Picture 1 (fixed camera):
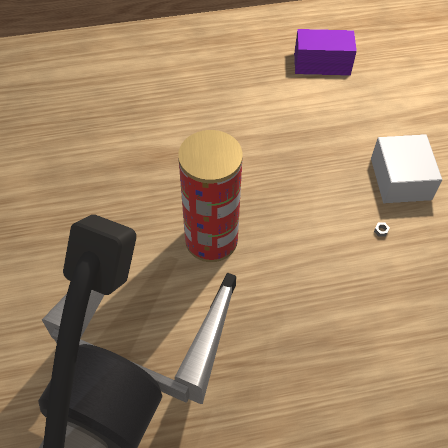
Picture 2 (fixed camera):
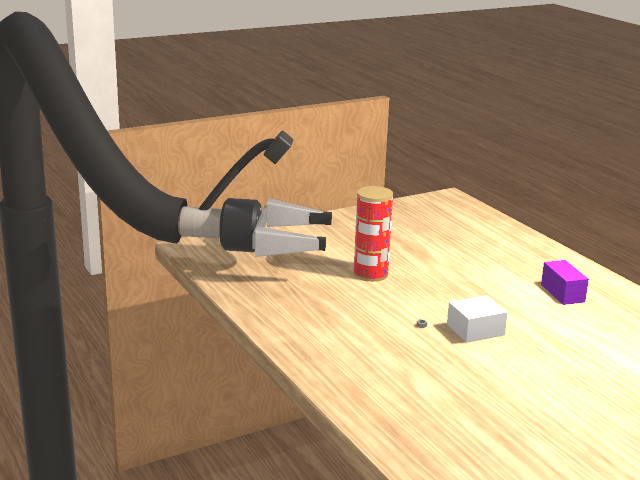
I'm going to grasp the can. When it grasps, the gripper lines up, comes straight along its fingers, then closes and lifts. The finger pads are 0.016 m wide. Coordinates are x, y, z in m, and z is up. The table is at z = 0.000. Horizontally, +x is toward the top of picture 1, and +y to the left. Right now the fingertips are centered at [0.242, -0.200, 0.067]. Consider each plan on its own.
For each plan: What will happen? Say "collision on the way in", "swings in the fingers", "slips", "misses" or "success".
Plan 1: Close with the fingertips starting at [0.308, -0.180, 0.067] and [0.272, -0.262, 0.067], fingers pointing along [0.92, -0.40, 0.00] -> slips
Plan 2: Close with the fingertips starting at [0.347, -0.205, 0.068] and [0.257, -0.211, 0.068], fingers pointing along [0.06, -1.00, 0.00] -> slips
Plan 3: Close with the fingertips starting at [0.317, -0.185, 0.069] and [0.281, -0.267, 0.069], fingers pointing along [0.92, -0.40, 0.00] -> success
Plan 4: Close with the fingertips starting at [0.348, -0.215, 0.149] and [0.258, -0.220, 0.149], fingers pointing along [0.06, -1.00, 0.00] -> misses
